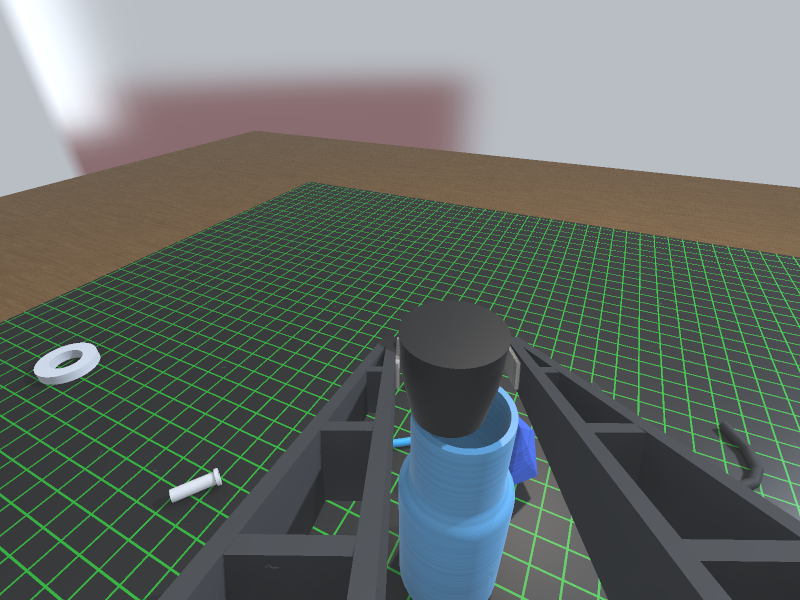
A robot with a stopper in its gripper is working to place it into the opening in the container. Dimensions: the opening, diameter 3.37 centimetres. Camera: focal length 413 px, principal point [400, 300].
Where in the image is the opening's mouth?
[463, 409]
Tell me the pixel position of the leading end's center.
[448, 407]
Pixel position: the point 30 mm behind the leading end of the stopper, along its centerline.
[453, 342]
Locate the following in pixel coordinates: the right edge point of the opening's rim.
[511, 415]
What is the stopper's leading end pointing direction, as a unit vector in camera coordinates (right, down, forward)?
[0.01, 0.84, 0.54]
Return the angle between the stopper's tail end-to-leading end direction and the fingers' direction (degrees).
74°
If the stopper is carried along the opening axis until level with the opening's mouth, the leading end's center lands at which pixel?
[447, 409]
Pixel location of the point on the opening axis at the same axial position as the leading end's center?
[464, 407]
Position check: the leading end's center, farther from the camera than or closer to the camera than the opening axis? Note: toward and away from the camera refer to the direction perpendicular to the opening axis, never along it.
Closer
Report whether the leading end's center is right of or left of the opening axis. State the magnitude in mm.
Left, 5.7 mm
